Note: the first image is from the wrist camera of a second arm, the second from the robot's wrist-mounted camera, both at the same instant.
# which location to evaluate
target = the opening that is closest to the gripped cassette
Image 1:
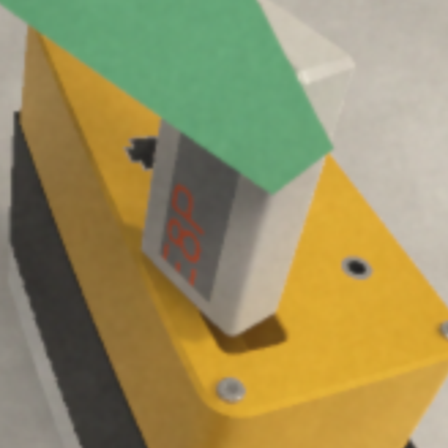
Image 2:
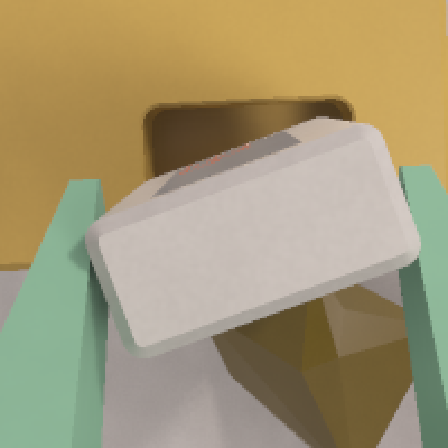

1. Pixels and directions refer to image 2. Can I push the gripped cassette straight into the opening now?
No. Twist the gripped cassette 18° clockwise, as seen from its tail end. Shift the gripped cassette 6 mm up in the image. Then guide it straight in.
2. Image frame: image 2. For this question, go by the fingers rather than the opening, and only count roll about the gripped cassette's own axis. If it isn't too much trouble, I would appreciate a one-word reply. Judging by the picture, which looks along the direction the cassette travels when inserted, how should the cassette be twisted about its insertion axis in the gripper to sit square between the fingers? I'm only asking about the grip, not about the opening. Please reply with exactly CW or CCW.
CW
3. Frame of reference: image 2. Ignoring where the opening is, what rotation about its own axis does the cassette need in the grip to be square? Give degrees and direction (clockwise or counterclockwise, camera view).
18° clockwise
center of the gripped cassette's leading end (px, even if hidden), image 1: (206, 281)
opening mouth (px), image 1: (227, 293)
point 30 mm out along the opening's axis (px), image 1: (258, 183)
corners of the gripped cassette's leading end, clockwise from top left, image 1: (145, 252), (186, 233), (270, 311), (229, 335)
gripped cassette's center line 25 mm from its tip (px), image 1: (227, 188)
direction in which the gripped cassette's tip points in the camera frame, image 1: [-0.25, 0.76, 0.61]
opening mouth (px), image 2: (248, 154)
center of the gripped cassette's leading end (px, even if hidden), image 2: (248, 194)
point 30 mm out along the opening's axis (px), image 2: (248, 158)
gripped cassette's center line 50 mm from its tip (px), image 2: (251, 232)
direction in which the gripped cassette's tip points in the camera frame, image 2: [0.05, -0.07, 1.00]
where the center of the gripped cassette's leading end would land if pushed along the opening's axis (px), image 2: (248, 193)
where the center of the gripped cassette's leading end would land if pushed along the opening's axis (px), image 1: (202, 297)
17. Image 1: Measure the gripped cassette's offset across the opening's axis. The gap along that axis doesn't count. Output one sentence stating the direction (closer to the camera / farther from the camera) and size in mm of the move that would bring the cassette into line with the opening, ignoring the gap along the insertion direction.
Move it 3 mm farther from the camera.
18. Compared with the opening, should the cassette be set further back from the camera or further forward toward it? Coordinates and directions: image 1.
Further back
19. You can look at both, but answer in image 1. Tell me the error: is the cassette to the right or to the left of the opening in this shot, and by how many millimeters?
To the left, 5 millimeters
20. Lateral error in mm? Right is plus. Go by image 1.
-5 mm
